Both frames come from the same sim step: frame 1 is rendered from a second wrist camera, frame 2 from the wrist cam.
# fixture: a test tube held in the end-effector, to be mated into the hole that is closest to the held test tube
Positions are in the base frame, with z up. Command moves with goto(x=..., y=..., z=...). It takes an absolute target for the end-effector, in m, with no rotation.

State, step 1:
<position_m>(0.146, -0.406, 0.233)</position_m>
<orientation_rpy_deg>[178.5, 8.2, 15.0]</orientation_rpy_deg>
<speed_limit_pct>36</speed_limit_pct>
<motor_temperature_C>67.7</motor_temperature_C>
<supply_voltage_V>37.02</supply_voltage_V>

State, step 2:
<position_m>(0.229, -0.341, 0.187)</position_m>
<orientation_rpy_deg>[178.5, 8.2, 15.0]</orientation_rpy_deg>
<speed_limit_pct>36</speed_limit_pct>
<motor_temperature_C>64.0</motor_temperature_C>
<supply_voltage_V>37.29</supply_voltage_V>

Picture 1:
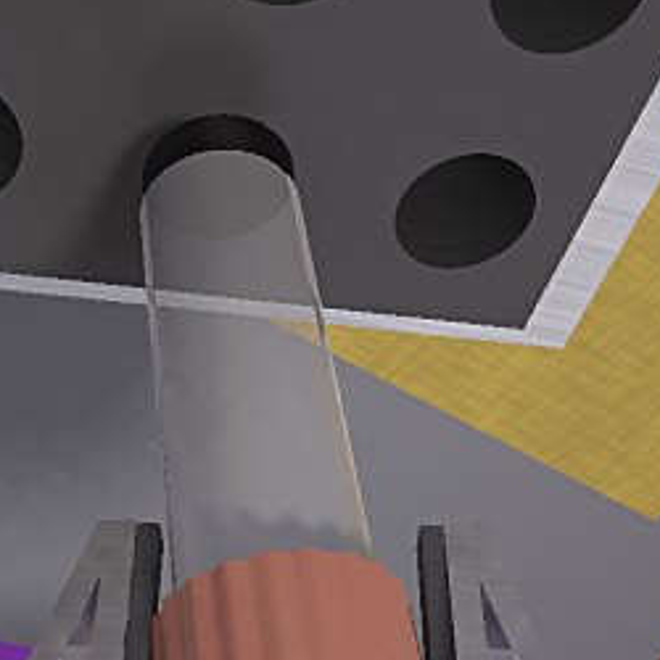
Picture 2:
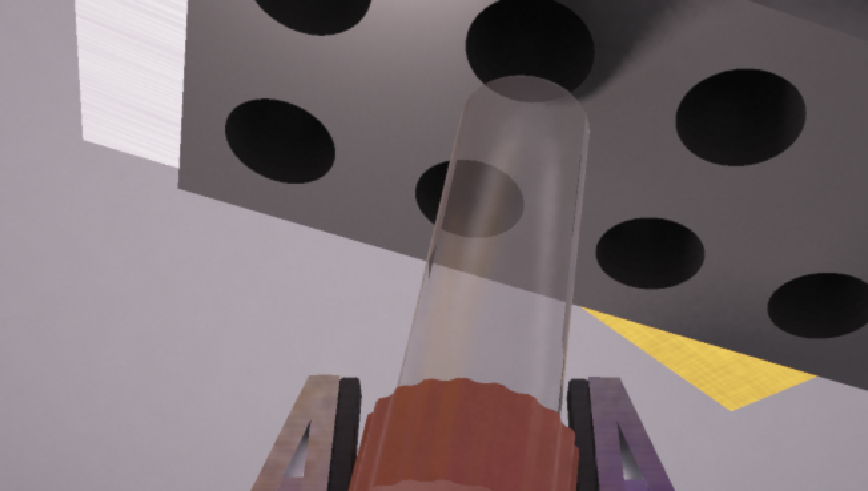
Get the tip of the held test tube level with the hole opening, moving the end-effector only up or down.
goto(x=0.229, y=-0.341, z=0.175)

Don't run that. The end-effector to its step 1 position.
goto(x=0.146, y=-0.406, z=0.233)

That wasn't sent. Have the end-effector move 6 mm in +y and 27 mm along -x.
goto(x=0.202, y=-0.335, z=0.187)
